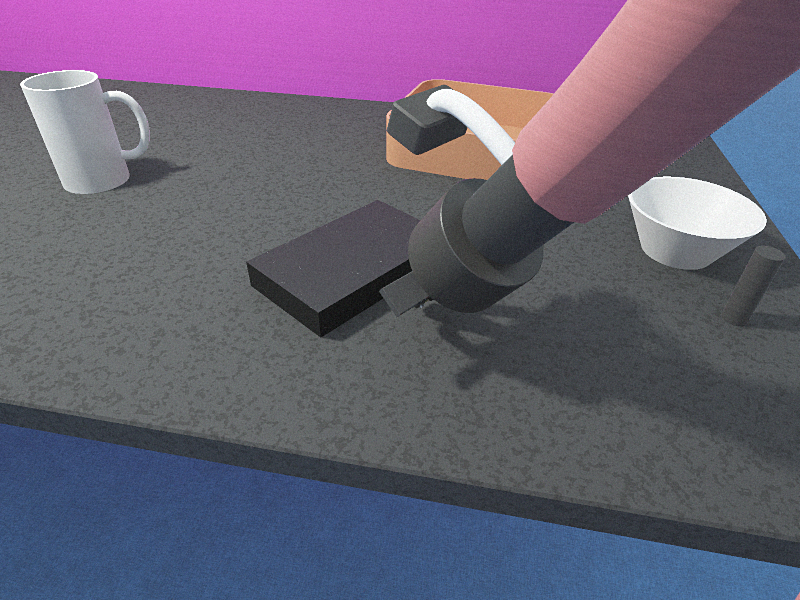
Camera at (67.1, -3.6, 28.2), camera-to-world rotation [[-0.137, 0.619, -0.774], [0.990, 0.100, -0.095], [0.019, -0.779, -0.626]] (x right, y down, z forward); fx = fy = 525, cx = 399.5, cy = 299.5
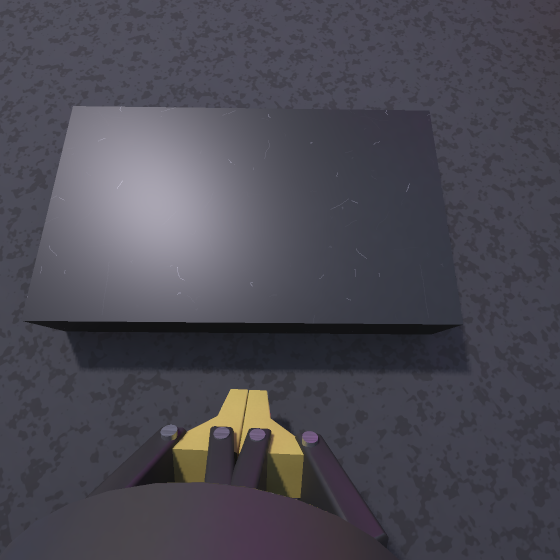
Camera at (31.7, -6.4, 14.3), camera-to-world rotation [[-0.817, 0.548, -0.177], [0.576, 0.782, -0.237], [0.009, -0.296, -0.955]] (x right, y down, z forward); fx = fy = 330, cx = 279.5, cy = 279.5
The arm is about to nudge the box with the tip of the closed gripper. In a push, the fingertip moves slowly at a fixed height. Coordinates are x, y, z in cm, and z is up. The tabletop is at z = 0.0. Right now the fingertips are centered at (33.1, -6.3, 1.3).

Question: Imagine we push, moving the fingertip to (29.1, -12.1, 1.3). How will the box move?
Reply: It slides along with almost no turn.
